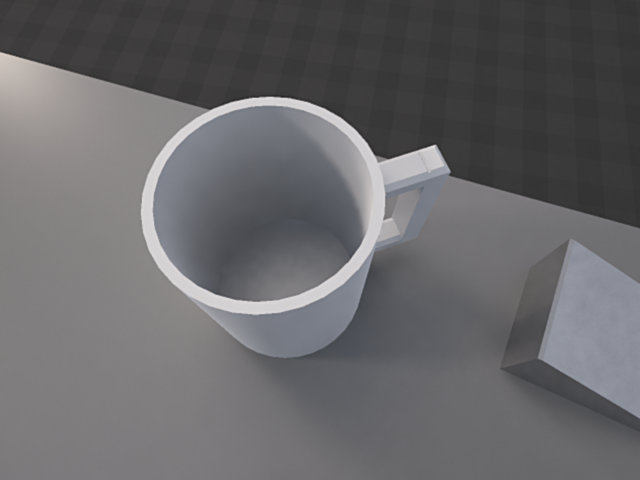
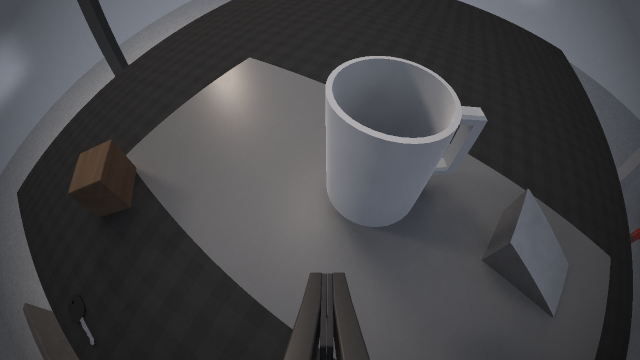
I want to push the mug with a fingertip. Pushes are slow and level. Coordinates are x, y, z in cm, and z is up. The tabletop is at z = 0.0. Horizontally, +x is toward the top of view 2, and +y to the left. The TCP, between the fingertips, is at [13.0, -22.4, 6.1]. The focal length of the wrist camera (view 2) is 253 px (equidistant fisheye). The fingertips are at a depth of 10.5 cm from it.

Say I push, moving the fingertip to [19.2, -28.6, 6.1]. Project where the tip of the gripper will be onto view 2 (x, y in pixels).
[431, 168]

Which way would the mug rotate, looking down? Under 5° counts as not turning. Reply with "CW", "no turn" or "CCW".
CCW

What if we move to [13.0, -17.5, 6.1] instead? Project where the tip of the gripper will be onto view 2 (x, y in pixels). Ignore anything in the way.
[222, 281]

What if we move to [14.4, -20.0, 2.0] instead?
[288, 273]

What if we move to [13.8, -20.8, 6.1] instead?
[291, 268]

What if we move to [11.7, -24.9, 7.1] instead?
[389, 310]

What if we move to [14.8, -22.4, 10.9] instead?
[326, 200]

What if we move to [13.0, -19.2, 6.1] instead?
[256, 284]

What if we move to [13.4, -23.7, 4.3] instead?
[353, 282]
